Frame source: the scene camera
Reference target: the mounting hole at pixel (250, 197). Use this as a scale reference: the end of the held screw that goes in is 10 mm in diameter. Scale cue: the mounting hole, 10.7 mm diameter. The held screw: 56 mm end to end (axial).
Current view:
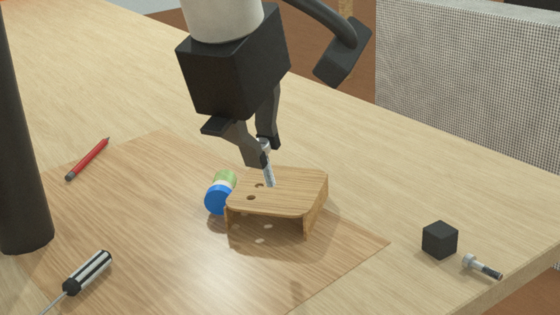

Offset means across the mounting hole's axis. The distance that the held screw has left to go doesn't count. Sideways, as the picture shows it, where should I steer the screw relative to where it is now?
Further left
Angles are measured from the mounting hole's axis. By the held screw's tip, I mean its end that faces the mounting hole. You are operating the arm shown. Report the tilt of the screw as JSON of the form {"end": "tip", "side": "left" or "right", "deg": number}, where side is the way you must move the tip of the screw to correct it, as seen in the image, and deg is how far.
{"end": "tip", "side": "left", "deg": 8.5}
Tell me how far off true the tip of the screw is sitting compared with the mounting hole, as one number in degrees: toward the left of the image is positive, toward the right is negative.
-8.5°
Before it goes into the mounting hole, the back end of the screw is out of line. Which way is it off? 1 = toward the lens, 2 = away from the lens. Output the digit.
1
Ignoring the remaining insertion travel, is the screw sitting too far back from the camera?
No.
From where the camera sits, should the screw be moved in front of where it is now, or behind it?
behind
